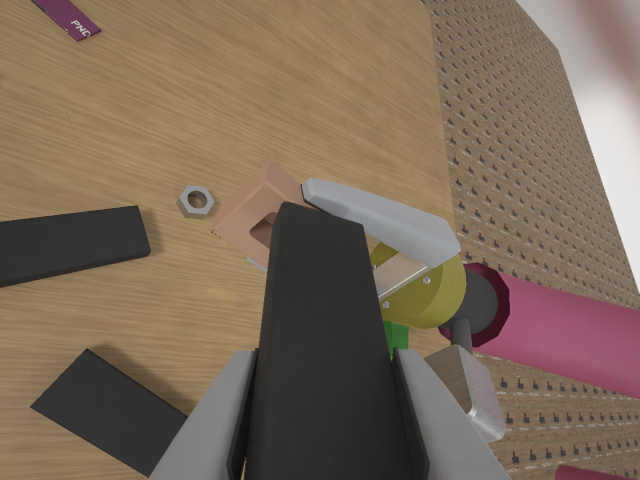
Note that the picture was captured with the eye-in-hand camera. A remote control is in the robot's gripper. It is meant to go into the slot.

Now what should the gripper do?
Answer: Tilt the remote control's rear end 2.0 degrees left, pivoting on its leading end. Twist it 23.7 degrees clockwise, as seen from its rear end. Shift the remote control 12 mm left and 15 mm away from the camera. Then slide it straight in.
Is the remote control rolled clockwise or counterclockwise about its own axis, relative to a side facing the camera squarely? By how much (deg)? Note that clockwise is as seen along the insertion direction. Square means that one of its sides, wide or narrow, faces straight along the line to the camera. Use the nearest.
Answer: Clockwise, 24.3 degrees
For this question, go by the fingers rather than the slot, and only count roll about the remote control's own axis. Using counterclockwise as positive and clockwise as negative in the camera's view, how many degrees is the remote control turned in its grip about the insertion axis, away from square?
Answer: -23.5°
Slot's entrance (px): (292, 245)
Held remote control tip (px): (318, 226)
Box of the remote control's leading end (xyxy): [270, 199, 365, 250]
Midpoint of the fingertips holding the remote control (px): (325, 362)
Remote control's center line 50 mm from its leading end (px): (322, 323)
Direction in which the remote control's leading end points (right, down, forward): [-0.02, -0.66, 0.75]
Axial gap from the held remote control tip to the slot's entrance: 4 mm
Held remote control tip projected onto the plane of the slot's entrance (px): (318, 221)
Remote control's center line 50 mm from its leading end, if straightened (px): (317, 321)
